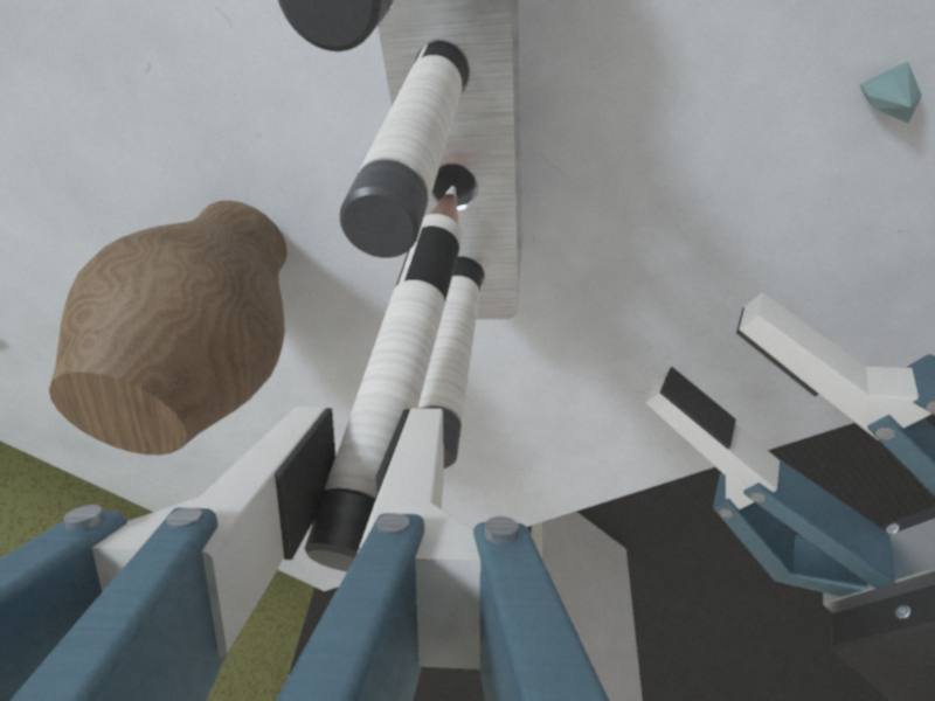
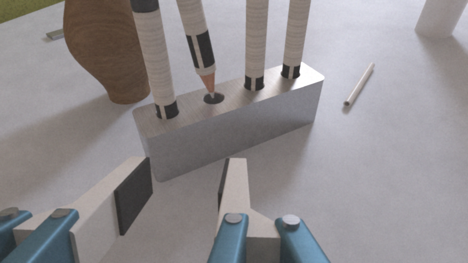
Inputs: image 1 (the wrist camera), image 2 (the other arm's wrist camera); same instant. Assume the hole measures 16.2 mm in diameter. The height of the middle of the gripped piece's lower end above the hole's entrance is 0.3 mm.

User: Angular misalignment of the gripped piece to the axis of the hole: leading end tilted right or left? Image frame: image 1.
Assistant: right
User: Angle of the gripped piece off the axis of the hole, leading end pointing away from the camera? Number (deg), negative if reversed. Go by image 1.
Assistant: -8.1
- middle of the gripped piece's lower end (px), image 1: (453, 188)
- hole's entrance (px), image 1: (453, 187)
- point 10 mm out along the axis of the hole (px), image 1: (449, 201)
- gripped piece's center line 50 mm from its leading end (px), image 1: (421, 290)
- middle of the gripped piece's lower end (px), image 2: (213, 97)
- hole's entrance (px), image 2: (213, 97)
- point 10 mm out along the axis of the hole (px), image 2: (212, 86)
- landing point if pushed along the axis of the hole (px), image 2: (213, 97)
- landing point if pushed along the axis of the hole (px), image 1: (453, 188)
